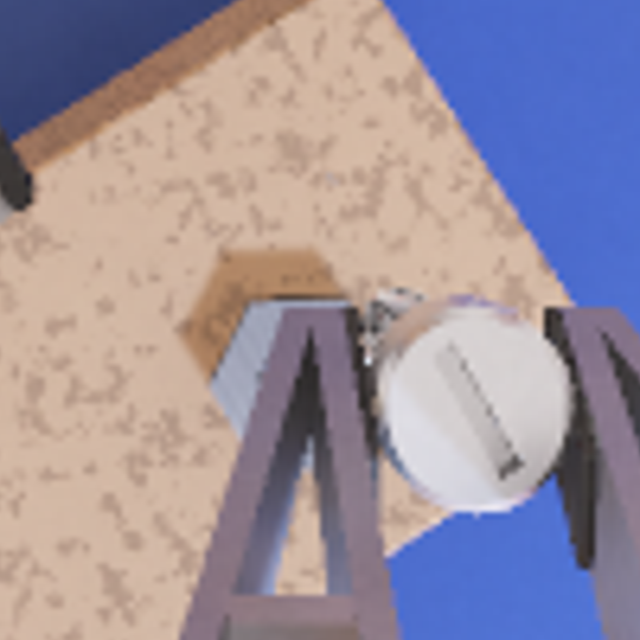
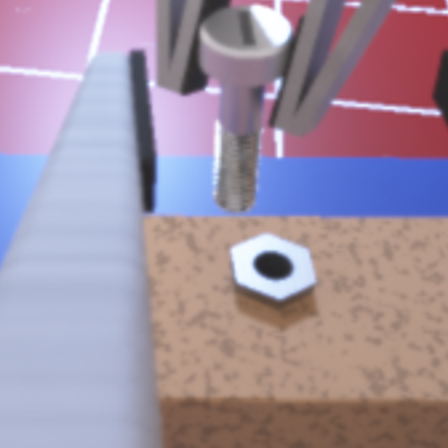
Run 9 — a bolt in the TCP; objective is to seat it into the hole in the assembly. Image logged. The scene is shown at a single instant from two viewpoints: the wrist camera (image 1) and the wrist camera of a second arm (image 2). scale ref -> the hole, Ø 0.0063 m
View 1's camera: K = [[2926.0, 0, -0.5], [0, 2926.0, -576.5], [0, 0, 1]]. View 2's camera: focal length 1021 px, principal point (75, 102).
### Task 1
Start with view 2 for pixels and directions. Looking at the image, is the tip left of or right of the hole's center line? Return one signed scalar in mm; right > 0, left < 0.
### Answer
-6.9

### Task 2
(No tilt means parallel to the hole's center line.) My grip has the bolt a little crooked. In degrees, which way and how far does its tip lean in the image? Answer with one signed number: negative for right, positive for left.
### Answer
-3°

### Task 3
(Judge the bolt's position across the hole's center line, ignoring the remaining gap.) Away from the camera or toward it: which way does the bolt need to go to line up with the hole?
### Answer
away

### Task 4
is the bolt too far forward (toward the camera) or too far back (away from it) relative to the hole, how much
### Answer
too far forward, 4.5 mm
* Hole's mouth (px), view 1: (303, 385)
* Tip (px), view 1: (399, 333)
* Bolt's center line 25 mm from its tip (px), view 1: (465, 399)
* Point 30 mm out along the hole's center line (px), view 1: (340, 482)
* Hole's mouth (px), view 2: (273, 265)
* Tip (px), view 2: (234, 200)
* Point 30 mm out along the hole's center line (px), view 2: (302, 107)
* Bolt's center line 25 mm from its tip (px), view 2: (245, 51)
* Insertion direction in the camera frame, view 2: [-0.01, 0.80, 0.60]
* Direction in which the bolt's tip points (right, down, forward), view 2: [0.04, 0.80, 0.60]
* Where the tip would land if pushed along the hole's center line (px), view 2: (223, 277)
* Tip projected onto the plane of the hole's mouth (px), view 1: (375, 294)

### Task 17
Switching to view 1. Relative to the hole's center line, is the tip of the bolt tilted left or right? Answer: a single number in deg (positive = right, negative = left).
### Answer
-3

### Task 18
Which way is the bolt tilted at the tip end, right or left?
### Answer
Left

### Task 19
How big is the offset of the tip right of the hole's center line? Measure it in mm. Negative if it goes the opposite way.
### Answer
5.2

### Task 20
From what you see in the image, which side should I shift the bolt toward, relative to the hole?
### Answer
The left
